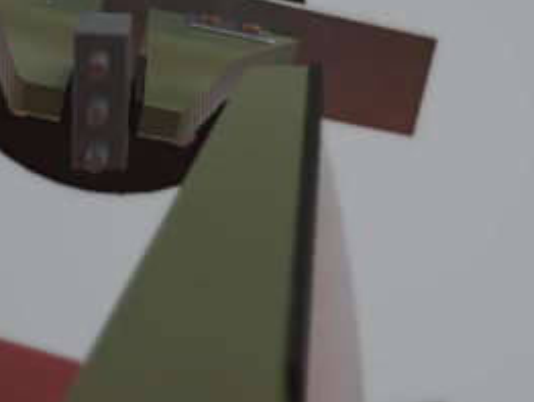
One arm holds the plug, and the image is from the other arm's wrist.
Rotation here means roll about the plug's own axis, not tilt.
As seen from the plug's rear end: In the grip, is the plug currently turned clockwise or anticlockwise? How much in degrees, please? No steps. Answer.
clockwise, 10 degrees
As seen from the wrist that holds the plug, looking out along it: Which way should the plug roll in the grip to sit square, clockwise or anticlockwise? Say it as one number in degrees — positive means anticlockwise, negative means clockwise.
10
